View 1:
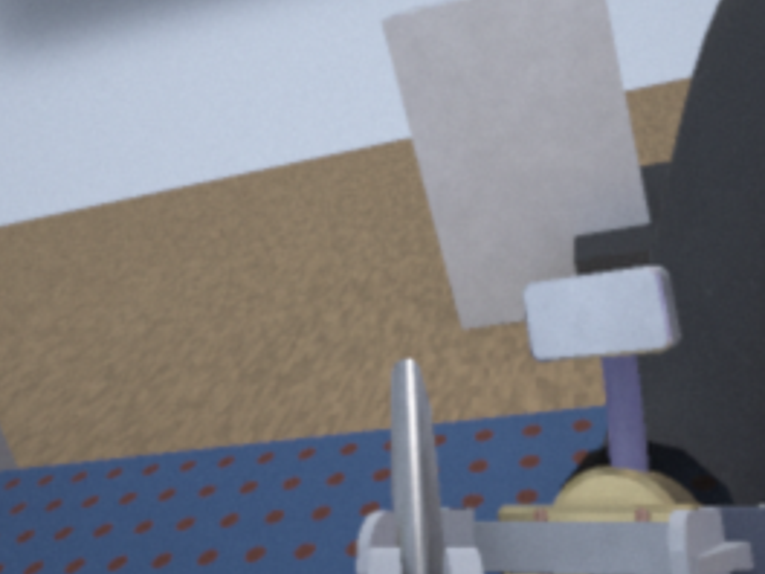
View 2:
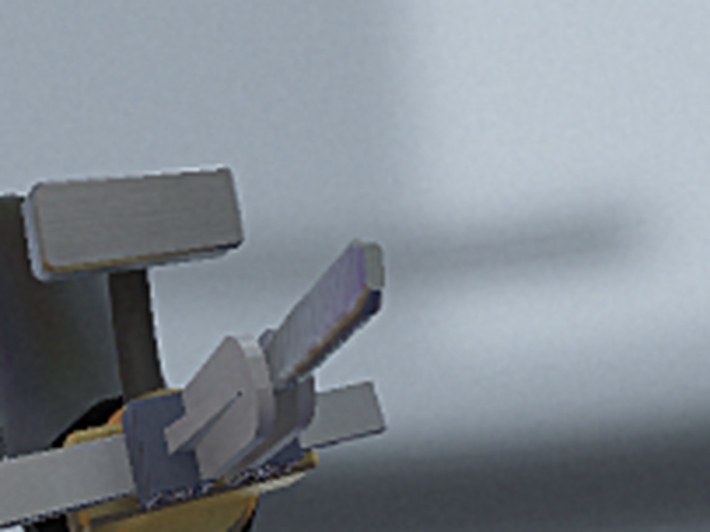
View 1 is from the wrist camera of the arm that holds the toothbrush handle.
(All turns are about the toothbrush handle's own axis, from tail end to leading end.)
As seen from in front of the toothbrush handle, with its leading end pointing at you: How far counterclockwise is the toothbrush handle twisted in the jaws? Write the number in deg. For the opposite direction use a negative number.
-15

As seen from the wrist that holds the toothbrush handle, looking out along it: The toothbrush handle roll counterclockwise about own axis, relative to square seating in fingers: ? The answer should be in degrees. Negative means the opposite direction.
15
